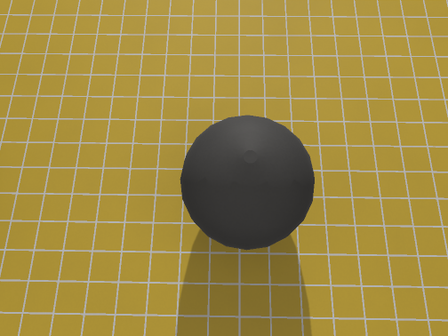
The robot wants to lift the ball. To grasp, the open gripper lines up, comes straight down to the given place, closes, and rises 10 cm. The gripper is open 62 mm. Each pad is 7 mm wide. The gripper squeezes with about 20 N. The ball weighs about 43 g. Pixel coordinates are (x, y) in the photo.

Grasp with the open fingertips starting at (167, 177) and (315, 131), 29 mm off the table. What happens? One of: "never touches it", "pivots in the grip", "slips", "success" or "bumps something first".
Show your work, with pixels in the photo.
Way in: clear.
The fingers overlap it by 22 mm from their tips.
Width at the pads: 48 mm
Once gripped, the pads press on it about 20° from head-on.
Weight: about 43 g
Center of mass: (247, 181), 10 mm horizontally from the middle of where it's gripped
The pads can hold that.
Answer: success
